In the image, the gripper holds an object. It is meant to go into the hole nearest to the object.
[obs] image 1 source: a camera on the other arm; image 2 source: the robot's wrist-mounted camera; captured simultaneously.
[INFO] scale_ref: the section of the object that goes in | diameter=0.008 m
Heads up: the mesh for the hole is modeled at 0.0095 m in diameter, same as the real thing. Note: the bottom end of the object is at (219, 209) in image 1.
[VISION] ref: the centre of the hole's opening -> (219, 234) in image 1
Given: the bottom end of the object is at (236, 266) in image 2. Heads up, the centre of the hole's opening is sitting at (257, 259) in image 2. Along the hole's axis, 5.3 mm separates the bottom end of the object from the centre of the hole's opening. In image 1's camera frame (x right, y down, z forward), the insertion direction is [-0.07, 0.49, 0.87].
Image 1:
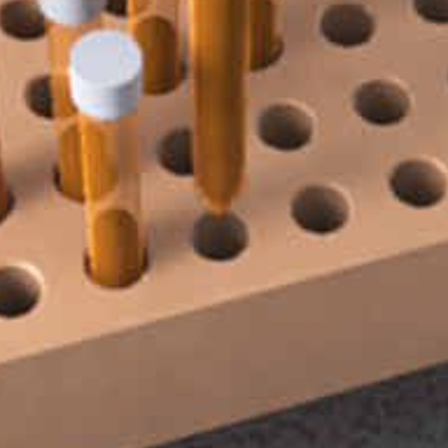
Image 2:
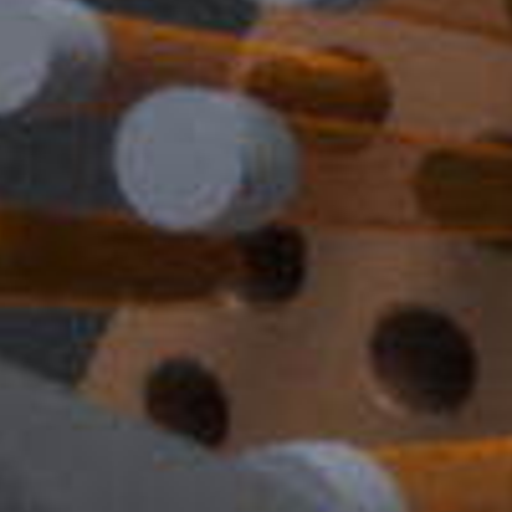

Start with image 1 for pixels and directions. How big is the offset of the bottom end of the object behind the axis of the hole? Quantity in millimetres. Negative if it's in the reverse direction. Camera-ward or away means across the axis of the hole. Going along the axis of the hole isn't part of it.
1.1
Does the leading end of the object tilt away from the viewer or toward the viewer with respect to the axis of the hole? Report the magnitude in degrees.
0 degrees
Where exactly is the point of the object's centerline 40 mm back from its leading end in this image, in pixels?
(219, 48)
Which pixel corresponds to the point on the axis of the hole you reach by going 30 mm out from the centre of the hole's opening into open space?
(223, 121)
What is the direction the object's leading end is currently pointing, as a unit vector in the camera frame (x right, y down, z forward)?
[-0.05, 0.50, 0.87]
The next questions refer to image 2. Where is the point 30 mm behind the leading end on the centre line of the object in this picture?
(47, 256)
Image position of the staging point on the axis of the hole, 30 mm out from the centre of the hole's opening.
(71, 250)
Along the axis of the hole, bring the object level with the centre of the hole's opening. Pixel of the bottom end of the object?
(265, 267)
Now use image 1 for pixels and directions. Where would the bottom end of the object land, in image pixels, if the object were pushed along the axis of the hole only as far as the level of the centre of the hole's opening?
(219, 228)
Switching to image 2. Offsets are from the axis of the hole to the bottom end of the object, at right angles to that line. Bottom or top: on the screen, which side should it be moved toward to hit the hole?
top
